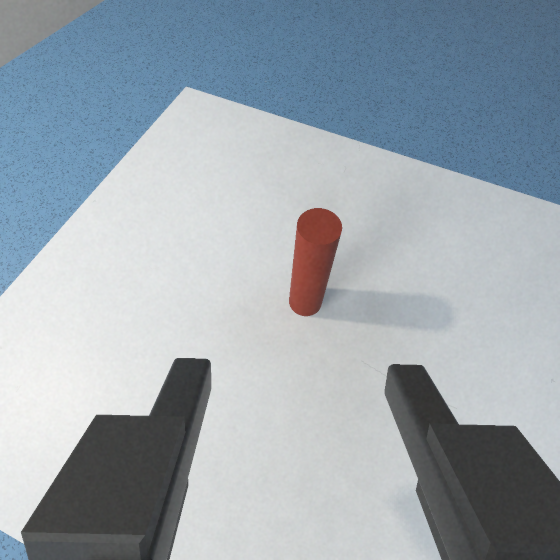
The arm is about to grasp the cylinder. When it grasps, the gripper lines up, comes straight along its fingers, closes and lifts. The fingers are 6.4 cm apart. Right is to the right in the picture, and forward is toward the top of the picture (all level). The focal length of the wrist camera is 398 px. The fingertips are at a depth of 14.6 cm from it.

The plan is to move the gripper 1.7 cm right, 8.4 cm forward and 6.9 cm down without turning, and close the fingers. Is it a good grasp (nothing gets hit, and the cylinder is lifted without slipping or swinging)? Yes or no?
Yes

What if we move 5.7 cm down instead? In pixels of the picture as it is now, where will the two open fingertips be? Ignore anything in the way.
(225, 406) and (355, 410)

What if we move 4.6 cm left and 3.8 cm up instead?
(31, 334) and (259, 341)

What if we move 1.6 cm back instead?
(207, 421) and (391, 426)

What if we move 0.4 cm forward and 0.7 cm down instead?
(214, 369) and (379, 374)

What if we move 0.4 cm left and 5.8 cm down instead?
(217, 407) and (346, 410)

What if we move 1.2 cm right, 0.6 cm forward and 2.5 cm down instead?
(247, 375) and (396, 380)

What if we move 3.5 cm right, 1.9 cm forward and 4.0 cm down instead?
(298, 358) and (431, 362)

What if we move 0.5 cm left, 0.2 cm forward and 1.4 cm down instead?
(203, 379) and (363, 384)
